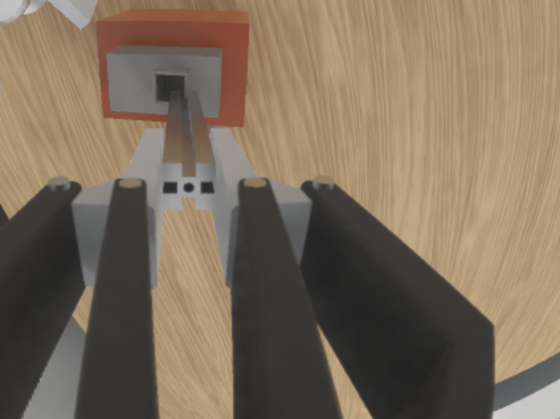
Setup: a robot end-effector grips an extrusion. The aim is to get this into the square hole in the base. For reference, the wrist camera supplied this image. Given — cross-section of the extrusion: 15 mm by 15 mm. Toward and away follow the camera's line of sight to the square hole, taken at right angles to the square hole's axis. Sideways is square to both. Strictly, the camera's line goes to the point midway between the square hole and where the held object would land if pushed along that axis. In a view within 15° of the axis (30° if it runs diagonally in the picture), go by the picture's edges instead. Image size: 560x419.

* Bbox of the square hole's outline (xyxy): [155, 75, 183, 103]
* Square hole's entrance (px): (169, 89)
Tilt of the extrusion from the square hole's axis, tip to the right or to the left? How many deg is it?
Left, 5.5 degrees
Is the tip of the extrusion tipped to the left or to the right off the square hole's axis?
Left
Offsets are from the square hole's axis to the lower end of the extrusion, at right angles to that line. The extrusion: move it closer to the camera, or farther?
Closer
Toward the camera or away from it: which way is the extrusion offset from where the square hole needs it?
Away
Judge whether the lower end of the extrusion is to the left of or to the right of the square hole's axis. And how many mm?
Right, 11 mm
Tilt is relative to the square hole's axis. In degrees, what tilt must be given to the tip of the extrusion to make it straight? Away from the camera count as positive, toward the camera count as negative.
-11.6°
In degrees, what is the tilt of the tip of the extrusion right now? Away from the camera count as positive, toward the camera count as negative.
+11.6°
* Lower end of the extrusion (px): (183, 104)
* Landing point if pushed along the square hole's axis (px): (184, 102)
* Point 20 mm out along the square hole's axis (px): (162, 101)
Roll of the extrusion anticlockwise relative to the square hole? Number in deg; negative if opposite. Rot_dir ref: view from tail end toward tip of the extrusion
0.4
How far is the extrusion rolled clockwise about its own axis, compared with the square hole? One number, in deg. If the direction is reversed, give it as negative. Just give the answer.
-0.4
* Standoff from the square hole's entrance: 3 mm
